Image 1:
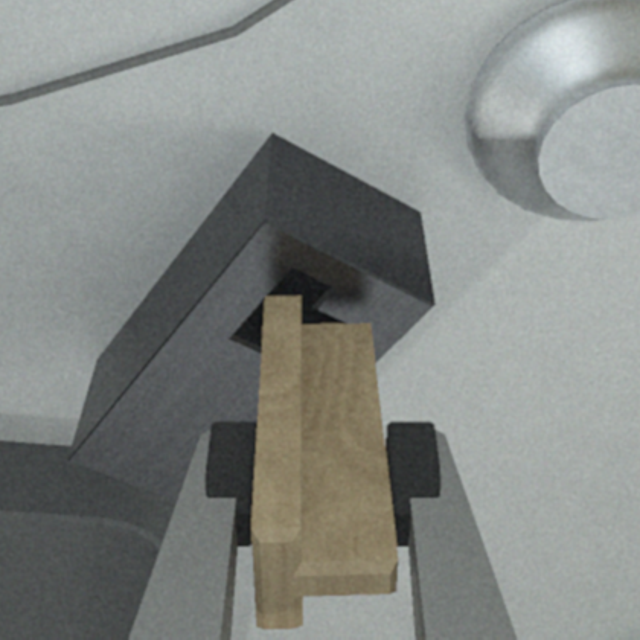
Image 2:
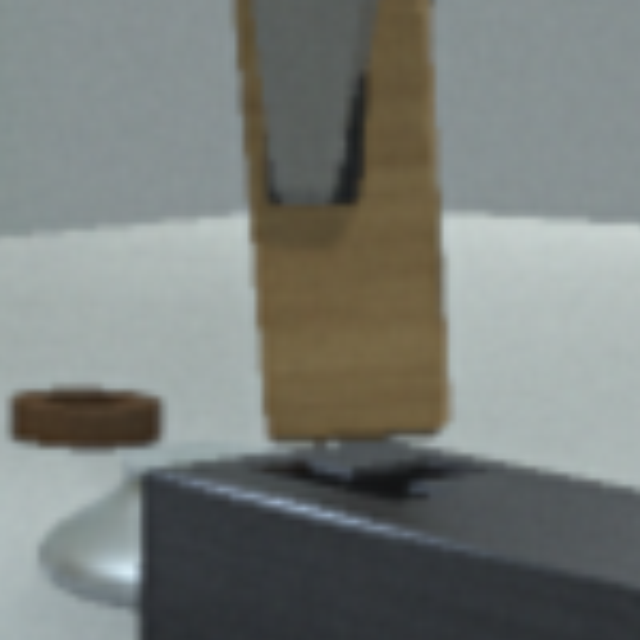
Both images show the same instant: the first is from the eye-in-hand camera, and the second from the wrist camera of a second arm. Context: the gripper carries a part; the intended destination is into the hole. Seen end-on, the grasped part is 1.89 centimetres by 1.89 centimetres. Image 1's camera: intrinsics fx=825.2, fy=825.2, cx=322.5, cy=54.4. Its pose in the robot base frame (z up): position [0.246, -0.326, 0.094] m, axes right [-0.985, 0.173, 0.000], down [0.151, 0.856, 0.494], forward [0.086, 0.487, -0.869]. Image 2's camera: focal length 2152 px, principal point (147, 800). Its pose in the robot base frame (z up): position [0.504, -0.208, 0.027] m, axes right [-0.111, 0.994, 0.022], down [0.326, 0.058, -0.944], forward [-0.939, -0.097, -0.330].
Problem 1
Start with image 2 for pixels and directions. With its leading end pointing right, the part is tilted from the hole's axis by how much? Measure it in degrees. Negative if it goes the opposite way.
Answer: +6.8
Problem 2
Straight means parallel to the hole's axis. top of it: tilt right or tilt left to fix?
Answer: right
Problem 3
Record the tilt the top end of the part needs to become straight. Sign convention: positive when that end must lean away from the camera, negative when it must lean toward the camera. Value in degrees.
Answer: -2.7°
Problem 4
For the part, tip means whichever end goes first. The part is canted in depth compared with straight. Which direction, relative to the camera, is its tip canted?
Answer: Toward the camera
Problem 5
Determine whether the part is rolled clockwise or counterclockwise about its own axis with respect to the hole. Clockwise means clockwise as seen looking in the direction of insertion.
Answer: Counterclockwise
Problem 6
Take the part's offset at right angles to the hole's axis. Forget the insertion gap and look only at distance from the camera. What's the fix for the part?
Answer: Move it toward the camera.
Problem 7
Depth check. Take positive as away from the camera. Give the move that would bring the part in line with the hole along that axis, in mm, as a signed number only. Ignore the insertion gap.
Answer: -2
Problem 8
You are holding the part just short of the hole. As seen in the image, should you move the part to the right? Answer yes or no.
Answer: Yes
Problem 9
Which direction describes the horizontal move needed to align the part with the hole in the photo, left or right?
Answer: Right
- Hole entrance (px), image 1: (309, 327)
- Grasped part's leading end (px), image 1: (318, 333)
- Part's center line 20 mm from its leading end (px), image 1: (321, 420)
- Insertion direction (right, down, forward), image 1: [0.00, -0.49, 0.87]
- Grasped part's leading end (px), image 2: (370, 431)
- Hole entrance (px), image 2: (392, 474)
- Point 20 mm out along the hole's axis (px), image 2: (404, 286)
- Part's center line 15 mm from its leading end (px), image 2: (361, 291)
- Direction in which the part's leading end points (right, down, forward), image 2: [0.09, 0.96, 0.27]
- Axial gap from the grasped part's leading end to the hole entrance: 4 mm
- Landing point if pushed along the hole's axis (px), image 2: (368, 469)
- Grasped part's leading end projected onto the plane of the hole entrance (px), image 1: (318, 316)
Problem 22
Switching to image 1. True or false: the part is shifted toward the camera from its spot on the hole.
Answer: True
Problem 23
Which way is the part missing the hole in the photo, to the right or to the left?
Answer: It's missing it to the right.
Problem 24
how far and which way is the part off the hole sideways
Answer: 2 mm right
